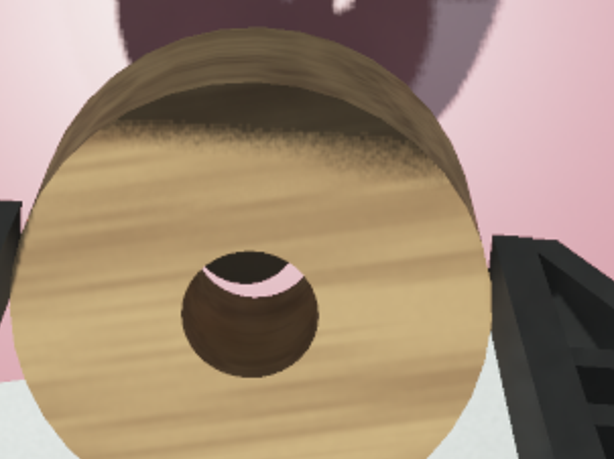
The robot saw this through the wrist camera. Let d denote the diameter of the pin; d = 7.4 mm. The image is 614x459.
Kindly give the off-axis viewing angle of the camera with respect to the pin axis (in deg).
22 deg
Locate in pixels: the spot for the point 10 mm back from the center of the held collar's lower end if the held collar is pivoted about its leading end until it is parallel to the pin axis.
[249, 296]
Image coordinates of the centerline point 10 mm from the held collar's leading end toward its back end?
[251, 293]
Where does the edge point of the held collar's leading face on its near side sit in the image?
[280, 28]
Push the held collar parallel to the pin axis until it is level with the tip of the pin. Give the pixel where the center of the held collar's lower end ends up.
[255, 236]
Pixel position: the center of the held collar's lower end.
[255, 239]
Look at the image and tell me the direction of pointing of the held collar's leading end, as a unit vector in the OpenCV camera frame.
[0.03, -0.37, 0.93]
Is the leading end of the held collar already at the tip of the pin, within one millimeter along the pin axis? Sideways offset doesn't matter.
yes
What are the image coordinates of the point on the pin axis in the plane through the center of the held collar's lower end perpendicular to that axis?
[244, 238]
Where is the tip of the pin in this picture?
[244, 235]
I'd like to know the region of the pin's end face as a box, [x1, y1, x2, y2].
[191, 185, 297, 284]
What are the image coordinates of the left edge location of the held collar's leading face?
[39, 215]
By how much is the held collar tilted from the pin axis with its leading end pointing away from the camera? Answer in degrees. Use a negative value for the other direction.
1
